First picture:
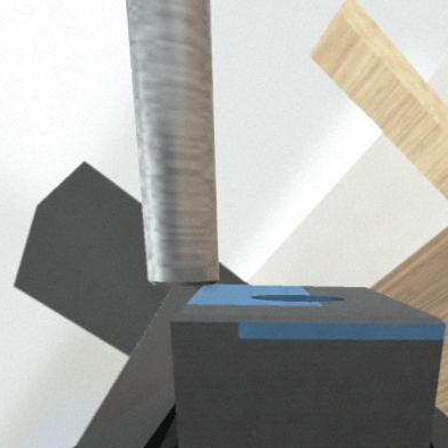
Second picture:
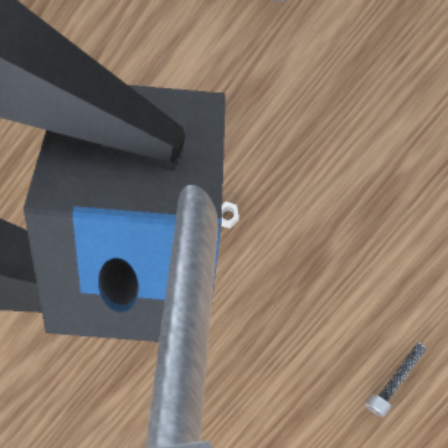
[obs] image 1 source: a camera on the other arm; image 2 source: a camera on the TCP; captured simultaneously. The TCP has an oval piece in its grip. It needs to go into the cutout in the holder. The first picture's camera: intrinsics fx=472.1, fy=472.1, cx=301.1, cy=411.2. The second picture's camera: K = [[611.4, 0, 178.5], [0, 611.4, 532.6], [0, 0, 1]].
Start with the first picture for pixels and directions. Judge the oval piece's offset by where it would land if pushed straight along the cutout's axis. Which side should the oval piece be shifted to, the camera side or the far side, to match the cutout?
The camera side, 12.4 mm.

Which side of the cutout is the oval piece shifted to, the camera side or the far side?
The far side, 12.4 mm.

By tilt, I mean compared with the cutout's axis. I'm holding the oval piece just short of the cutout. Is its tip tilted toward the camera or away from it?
Away from the camera.

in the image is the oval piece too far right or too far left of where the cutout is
too far left
